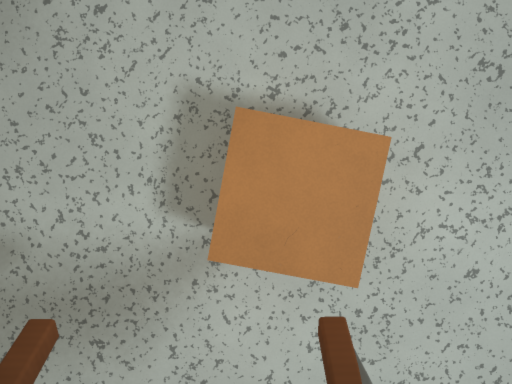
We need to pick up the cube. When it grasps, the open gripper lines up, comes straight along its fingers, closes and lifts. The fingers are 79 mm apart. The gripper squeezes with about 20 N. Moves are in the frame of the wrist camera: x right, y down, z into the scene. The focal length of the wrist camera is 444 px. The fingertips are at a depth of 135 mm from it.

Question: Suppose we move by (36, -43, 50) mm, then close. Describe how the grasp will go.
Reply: It's held firmly, and lifts cleanly.

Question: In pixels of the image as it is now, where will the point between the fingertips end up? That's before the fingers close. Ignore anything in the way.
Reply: (291, 187)
